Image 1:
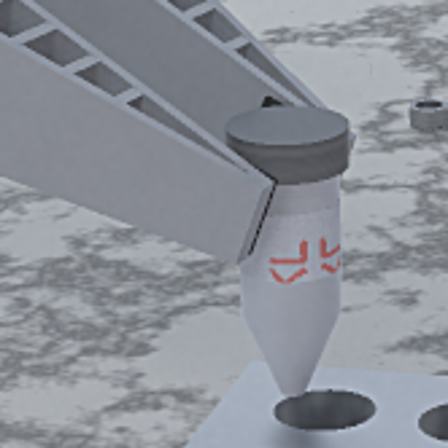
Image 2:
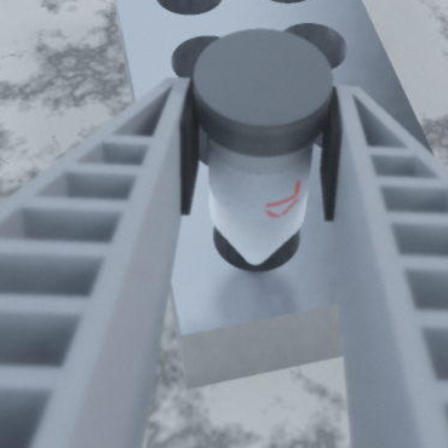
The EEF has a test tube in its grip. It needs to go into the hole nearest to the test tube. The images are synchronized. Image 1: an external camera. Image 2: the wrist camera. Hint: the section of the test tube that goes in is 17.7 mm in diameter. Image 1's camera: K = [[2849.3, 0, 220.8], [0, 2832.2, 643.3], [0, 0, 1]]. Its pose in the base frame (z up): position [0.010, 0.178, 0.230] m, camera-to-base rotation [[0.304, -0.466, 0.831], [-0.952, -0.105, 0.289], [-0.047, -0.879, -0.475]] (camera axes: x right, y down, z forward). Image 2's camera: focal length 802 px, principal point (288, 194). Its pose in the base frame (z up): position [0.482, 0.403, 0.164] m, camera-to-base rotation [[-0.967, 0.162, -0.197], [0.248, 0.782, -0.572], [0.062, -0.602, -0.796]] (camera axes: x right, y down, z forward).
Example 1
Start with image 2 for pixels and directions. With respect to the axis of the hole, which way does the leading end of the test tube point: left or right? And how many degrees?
0°
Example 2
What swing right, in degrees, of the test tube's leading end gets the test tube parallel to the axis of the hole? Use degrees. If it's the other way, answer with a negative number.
0
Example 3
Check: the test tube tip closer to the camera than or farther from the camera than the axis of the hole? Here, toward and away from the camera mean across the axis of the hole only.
Closer
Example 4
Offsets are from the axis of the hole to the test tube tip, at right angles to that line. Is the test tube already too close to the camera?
Yes
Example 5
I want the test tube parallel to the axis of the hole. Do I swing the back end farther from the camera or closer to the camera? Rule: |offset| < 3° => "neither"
neither
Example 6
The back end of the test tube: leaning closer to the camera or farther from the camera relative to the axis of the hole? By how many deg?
Farther, 1°
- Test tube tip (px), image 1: (293, 391)
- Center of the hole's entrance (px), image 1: (324, 409)
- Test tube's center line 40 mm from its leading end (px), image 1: (288, 179)
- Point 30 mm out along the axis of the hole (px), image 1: (319, 251)
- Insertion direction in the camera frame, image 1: [0.05, 0.88, 0.47]
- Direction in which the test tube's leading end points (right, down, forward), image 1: [0.03, 0.88, 0.48]
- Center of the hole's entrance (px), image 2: (256, 234)
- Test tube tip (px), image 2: (255, 255)
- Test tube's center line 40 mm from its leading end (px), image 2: (261, 118)
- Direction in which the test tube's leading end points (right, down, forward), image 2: [-0.06, 0.61, 0.79]
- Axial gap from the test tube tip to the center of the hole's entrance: 2.2 mm
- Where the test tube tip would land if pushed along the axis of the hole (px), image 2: (255, 261)
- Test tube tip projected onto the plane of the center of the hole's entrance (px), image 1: (293, 403)
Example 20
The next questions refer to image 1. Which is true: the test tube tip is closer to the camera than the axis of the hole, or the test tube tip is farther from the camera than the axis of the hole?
Farther
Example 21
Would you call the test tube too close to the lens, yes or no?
No
